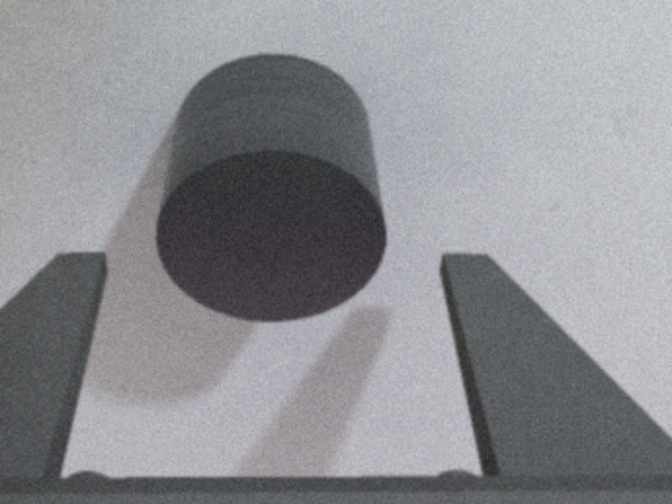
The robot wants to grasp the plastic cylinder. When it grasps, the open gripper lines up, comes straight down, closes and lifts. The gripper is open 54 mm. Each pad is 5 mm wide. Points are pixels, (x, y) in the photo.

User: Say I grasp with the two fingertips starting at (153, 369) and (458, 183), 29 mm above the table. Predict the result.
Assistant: The fingers miss it, and close on air.
